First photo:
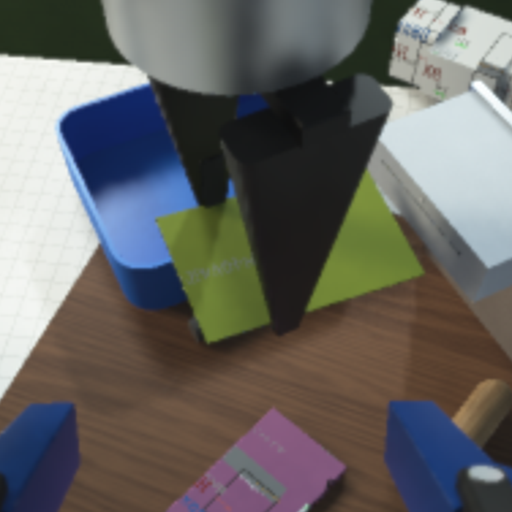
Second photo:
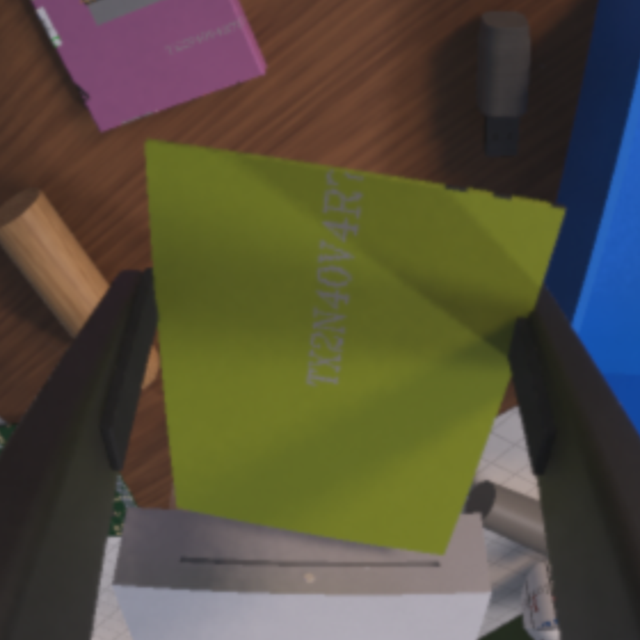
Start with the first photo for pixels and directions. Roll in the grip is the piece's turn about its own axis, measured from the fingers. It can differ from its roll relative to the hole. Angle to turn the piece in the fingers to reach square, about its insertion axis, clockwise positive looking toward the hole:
-8.5°
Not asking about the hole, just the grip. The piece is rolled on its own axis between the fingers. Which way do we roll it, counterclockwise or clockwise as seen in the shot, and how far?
Counterclockwise, 8.5°
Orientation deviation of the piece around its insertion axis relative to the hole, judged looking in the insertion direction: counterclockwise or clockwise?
clockwise
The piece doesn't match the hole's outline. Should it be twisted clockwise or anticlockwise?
anticlockwise
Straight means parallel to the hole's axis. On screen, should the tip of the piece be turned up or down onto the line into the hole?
up
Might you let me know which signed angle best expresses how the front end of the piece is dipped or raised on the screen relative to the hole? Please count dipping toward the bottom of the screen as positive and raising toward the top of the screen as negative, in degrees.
+5.7°
